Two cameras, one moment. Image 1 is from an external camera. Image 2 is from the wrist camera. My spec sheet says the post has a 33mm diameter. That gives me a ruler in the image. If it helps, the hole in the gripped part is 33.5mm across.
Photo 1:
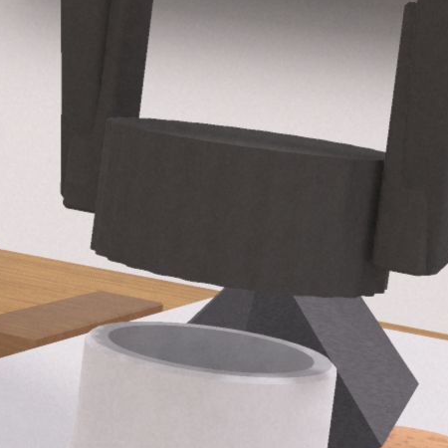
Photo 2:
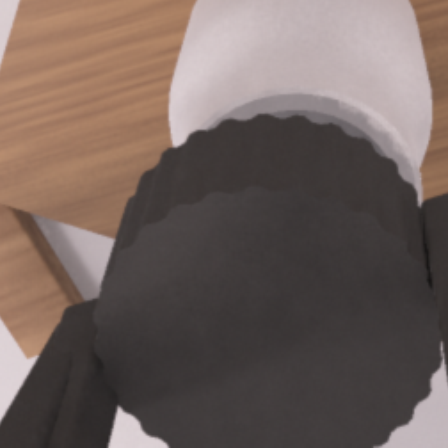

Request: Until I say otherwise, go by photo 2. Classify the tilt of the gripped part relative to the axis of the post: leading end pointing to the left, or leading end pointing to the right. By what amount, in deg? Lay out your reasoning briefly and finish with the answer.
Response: Leading end at (275, 254)
10 mm back along its center line: (271, 302)
If it were straight, that would be at (272, 302)
The difference has a component of 0.6 px to the left
At about 8.74 px/mm, that's 0.6 / 8.74 = 0.1 mm
Its back end leans asin(0.1 / 10) = 1° that way, so its leading end points to the right
Final answer: 1° right
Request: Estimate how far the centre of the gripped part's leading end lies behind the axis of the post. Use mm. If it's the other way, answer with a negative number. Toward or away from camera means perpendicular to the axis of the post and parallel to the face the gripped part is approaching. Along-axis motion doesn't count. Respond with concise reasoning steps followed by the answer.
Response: Photo 2: leading end at (275, 254), post at (297, 203)
Photo 1: leading end at (237, 266), post at (210, 347)
Let g be the gap along the axis, d the offset away from photo 2's camera, and s the offset to the right in photo 2
s ≈ -2.4 mm
In photo 2 it looks 6.3 mm out along the axis: 0.5 g + 0.86 d + 0.01 s = 6.3
In photo 1 it looks 10.8 mm out along the axis: 0.98 g + 0.12 d + 0.14 s = 10.8
Solving: g = 11.3 mm, d = 0.8 mm
Final answer: 0.8
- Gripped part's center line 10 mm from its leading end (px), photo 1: (247, 190)
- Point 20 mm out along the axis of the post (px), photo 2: (293, 291)
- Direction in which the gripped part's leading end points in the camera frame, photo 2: [0.00, -0.37, 0.93]
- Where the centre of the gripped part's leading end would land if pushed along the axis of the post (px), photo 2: (278, 207)
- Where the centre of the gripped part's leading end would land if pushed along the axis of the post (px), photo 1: (226, 351)
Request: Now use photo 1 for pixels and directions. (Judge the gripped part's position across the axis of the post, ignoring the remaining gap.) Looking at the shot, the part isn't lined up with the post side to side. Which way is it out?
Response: Right
